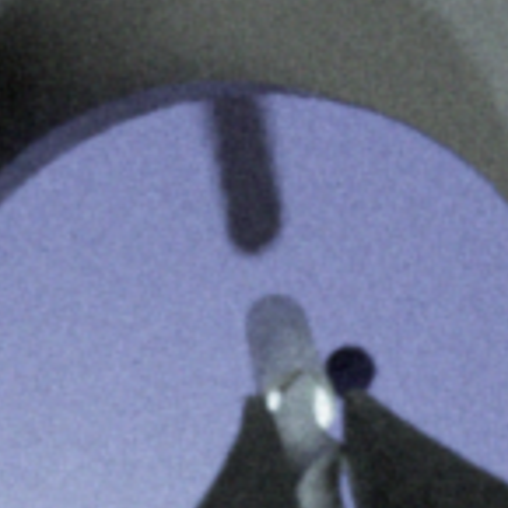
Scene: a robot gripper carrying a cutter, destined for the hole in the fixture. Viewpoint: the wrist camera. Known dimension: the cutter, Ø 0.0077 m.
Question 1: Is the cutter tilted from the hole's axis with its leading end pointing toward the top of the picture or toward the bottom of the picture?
Up
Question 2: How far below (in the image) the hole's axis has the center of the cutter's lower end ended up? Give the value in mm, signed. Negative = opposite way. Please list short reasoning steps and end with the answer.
Leading end at (275, 321), hole at (348, 372)
Gap along the axis ≈ 10.0 mm
Pushed straight in, it lands at (256, 303)
Its miss has a component of 74.9 px toward the top of the picture
Scale that way ≈ 7.21 px/mm
Offset = 74.9 / 7.21 = 10.4 mm
=> -10.4
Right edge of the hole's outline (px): (376, 370)
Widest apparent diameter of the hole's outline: 58 px
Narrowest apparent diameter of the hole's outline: 52 px
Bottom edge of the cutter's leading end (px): (274, 345)
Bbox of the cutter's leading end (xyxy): [250, 298, 299, 345]
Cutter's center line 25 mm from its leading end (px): (293, 391)
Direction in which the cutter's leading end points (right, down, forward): [-0.04, -0.35, 0.94]
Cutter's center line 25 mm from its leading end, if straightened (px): (333, 382)
